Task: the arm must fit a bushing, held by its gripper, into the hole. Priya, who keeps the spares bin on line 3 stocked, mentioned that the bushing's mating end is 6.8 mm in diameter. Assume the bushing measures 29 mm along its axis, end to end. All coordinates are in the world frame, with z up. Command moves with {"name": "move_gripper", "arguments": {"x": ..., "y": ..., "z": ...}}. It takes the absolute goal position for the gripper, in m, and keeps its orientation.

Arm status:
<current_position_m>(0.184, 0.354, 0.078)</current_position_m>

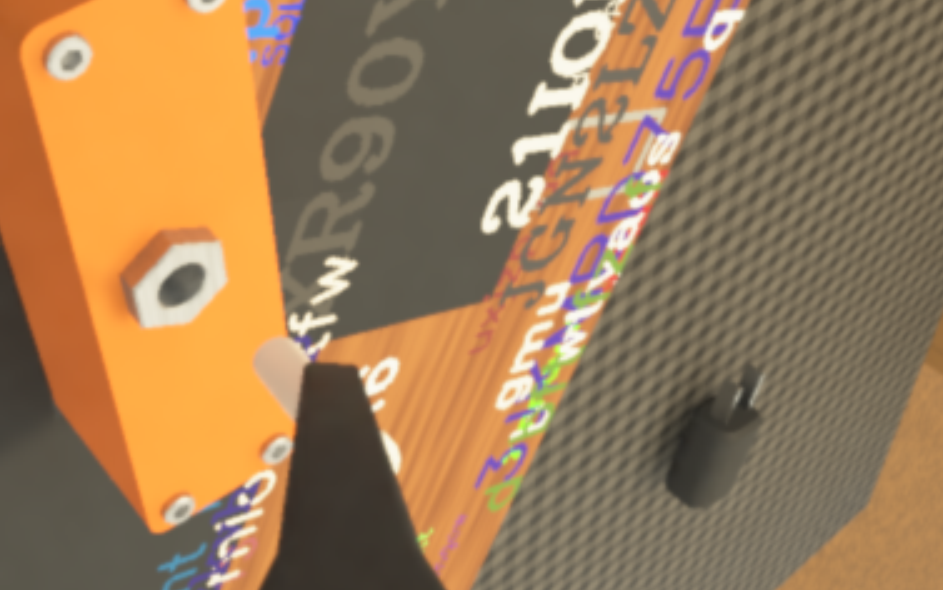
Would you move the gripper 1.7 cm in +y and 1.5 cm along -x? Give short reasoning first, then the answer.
Now at (0.184, 0.354, 0.078)
Move by (-0.015, 0.017, 0.000)
x: 0.184 - 0.015 = 0.169
y: 0.354 + 0.017 = 0.371
z: 0.078 + 0.000 = 0.078
Answer: {"name": "move_gripper", "arguments": {"x": 0.169, "y": 0.371, "z": 0.078}}
